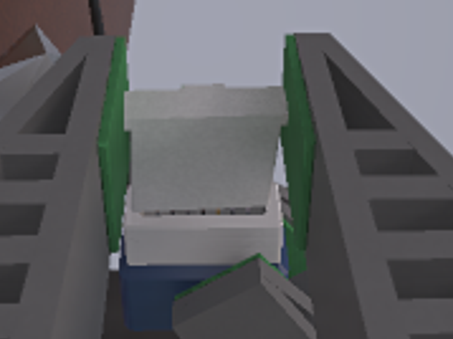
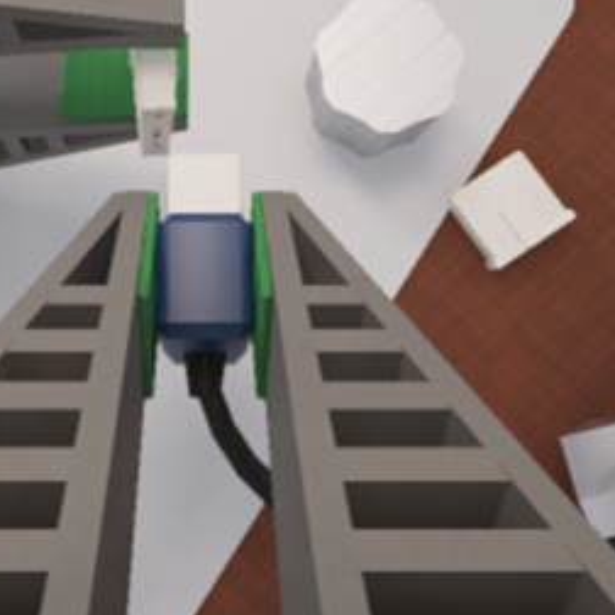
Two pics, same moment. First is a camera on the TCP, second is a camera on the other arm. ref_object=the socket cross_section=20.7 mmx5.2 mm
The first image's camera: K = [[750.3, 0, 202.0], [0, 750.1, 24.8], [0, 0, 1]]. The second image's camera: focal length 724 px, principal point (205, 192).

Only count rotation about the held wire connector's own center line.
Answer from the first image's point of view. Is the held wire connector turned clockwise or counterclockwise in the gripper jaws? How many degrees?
counterclockwise, 5°

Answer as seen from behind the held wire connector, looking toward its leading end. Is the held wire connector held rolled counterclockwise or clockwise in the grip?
counterclockwise

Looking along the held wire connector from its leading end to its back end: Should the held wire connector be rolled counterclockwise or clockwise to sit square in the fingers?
counterclockwise
